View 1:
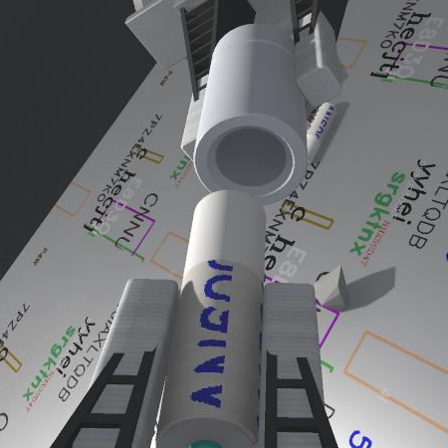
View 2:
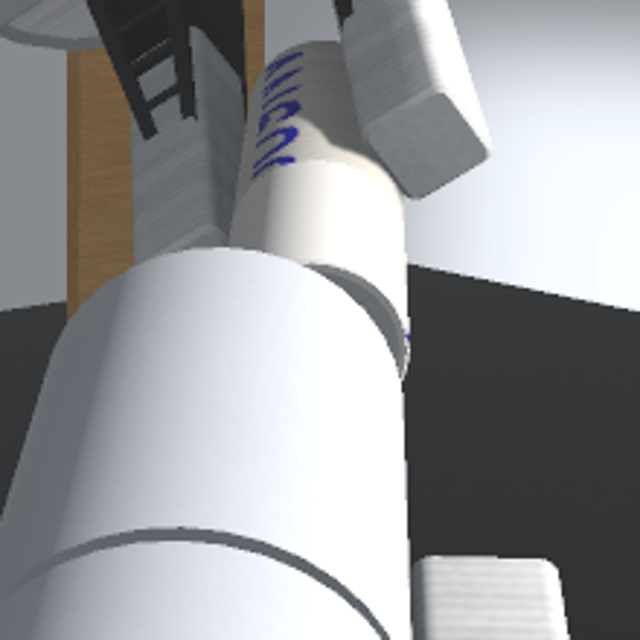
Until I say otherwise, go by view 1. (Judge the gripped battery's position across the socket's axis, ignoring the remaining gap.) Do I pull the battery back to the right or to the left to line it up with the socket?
right
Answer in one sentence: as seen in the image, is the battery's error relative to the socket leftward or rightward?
Its error is leftward.
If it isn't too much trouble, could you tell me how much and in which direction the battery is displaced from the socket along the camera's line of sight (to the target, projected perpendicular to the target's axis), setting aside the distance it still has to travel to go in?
5 mm away from the camera
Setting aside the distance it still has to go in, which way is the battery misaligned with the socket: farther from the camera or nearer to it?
Farther
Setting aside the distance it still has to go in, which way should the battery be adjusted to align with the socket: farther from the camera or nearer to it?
Nearer
